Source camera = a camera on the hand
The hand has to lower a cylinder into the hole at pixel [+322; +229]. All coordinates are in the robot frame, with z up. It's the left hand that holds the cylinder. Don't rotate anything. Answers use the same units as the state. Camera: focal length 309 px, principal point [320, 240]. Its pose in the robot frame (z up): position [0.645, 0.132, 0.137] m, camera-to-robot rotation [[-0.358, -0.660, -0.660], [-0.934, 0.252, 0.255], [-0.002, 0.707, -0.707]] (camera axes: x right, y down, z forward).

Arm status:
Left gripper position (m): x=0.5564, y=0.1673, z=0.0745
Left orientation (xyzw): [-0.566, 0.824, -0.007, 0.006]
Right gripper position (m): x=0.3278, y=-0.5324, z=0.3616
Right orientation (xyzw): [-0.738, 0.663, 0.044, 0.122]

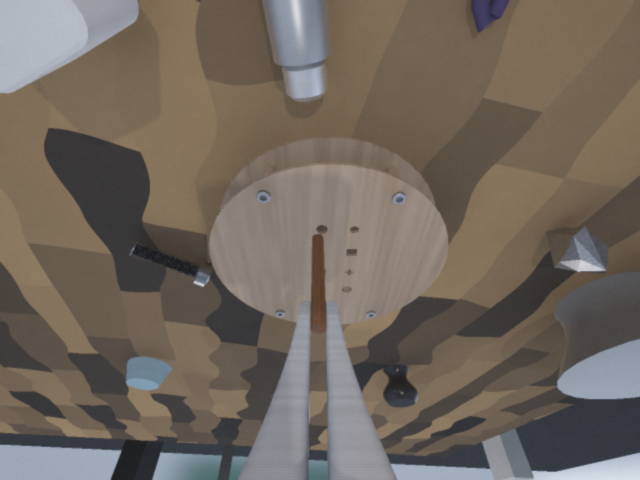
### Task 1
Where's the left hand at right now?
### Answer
x=0.5564, y=0.1673, z=0.0745
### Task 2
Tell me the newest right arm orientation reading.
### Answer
[-0.738, 0.663, 0.044, 0.122]
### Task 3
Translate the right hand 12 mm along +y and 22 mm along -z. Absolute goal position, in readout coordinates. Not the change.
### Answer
x=0.3278, y=-0.5204, z=0.3396
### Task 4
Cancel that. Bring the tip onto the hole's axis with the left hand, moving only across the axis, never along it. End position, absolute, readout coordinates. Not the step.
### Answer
x=0.5489, y=0.1681, z=0.0745
